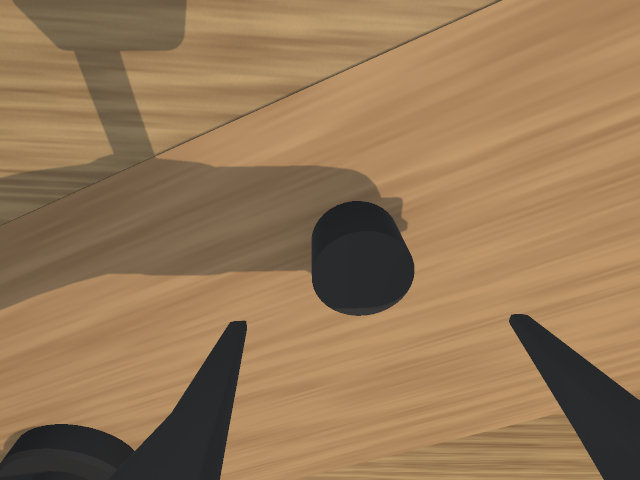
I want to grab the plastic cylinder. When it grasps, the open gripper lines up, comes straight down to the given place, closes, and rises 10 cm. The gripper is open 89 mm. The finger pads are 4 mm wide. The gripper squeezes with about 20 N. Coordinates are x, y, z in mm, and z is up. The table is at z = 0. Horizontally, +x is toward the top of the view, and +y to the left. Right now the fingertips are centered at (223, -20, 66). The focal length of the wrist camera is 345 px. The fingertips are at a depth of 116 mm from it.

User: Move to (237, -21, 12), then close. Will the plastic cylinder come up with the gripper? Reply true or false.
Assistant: false

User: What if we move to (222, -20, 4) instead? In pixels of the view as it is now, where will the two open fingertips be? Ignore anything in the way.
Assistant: (266, 238) and (445, 234)

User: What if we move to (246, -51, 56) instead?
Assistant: (338, 249) and (602, 244)
